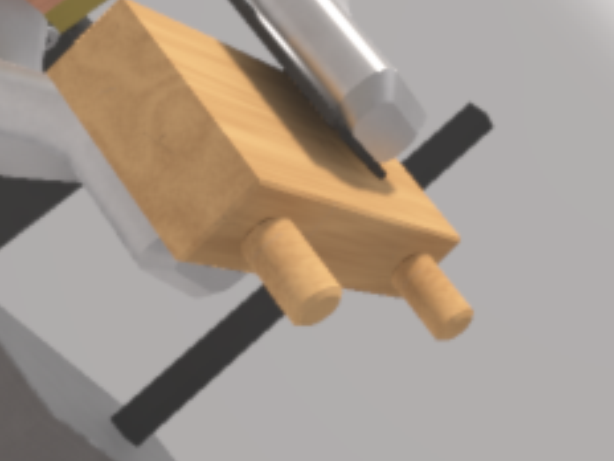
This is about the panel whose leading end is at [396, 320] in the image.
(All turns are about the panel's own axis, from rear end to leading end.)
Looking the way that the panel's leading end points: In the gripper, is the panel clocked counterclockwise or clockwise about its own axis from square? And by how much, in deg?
Clockwise, 14°
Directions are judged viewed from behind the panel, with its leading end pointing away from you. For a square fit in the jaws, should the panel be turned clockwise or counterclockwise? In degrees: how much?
Counterclockwise, 14°
